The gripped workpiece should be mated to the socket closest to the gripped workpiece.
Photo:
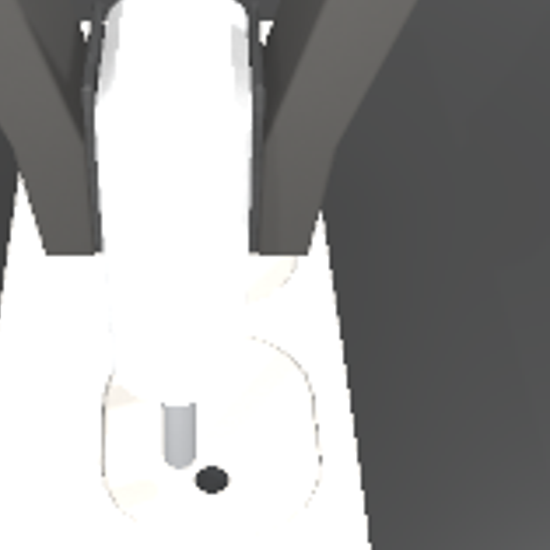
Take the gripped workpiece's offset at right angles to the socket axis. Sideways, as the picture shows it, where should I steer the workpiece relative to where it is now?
Further right
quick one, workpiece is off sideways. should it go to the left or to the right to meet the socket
to the right
